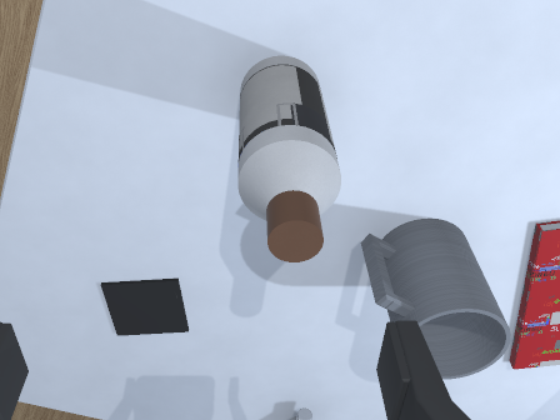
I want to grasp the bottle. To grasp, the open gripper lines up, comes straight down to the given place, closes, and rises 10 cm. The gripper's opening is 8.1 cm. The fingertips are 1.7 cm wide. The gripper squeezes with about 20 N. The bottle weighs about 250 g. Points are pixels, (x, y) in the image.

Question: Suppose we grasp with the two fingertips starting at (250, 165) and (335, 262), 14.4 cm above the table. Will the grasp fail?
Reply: No.
